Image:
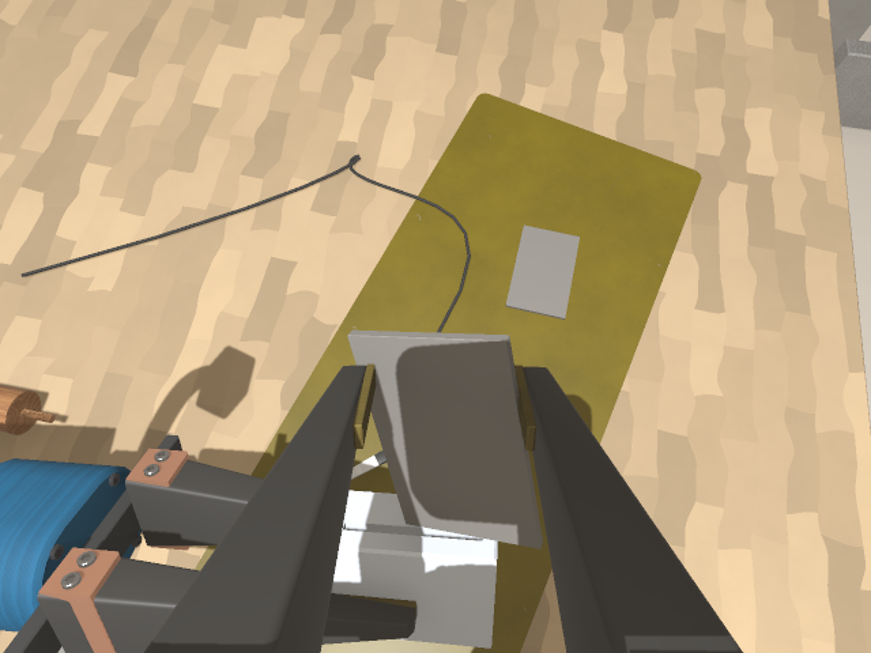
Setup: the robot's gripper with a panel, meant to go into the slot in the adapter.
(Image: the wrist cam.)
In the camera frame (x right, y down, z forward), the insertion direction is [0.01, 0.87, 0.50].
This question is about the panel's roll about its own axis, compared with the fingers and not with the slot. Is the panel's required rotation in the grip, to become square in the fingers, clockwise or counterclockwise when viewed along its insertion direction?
Counterclockwise

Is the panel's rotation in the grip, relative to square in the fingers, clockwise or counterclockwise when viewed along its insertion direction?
Clockwise

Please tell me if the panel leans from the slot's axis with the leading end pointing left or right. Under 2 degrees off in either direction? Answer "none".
right

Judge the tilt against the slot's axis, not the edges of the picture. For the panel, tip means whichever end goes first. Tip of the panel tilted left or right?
Right

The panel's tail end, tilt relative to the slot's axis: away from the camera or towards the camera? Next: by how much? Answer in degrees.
away, 1 degree

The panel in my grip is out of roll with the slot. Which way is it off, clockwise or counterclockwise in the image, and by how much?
Clockwise, by 16°.

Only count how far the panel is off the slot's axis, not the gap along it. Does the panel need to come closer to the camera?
No.

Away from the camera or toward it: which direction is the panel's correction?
Away from the camera.

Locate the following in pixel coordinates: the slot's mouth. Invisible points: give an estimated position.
[412, 531]

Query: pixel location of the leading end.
[471, 532]

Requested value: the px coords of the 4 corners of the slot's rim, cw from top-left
[345, 521], [483, 532], [482, 541], [342, 529]

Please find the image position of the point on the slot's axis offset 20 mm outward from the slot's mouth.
[410, 486]

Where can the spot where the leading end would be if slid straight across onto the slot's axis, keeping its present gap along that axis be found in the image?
[412, 521]
